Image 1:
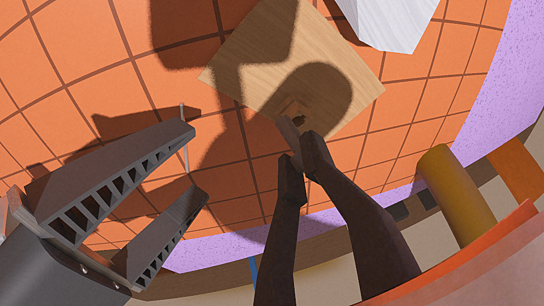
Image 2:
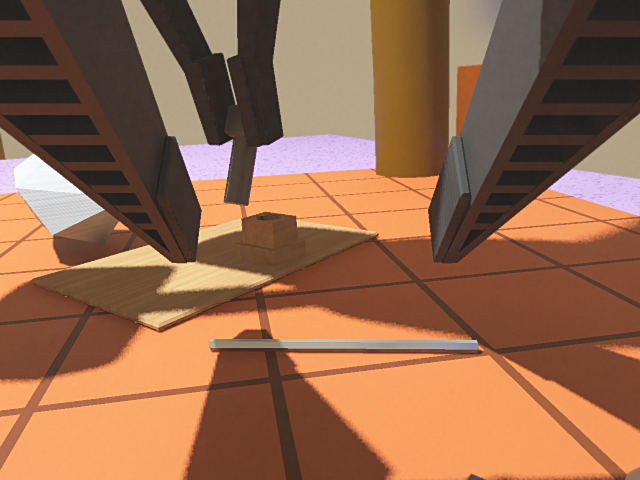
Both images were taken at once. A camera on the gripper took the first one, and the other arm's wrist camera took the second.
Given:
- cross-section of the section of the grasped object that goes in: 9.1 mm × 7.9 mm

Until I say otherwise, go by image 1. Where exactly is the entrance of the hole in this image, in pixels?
[297, 122]
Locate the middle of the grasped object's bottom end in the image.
[280, 120]
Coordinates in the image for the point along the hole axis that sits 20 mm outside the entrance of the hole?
[307, 144]
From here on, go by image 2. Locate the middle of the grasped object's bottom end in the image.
[236, 204]
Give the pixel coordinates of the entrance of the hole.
[268, 217]
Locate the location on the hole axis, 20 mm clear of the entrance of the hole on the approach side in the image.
[265, 162]
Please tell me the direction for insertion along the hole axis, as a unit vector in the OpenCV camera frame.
[0.04, 0.96, 0.27]
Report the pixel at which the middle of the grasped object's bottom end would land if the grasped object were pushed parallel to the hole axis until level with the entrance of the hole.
[238, 227]
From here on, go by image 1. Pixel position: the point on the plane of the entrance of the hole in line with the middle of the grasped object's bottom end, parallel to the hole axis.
[277, 111]
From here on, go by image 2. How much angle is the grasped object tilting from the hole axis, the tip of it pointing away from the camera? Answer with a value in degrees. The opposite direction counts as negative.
-16
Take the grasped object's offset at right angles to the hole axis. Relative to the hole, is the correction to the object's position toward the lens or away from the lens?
Away from the lens
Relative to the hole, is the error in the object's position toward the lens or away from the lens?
Toward the lens
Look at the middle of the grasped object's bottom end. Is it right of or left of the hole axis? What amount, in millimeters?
Left, 10.7 mm
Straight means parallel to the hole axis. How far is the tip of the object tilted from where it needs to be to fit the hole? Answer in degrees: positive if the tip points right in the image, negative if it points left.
-13°
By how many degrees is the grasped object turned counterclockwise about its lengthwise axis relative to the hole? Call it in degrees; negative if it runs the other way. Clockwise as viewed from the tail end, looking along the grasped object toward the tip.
5
